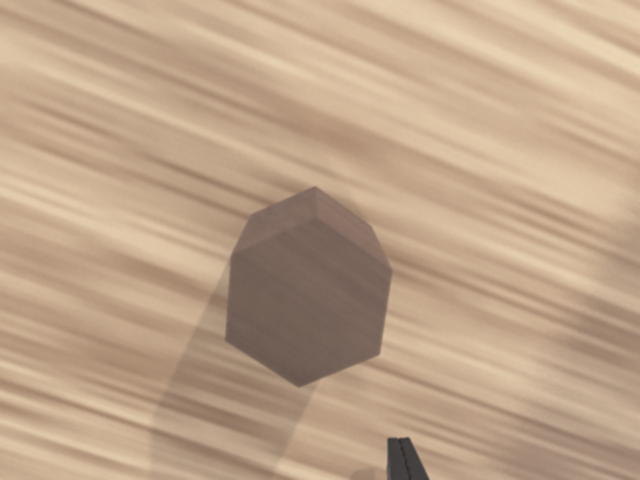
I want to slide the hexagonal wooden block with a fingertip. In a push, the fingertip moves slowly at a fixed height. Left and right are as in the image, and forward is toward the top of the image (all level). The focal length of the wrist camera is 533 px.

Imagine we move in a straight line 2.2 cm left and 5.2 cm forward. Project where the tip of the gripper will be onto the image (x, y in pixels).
(322, 289)

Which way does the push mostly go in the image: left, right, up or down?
up

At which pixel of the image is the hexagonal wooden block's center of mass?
(307, 276)

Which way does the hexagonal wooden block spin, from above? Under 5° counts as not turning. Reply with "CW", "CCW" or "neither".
neither
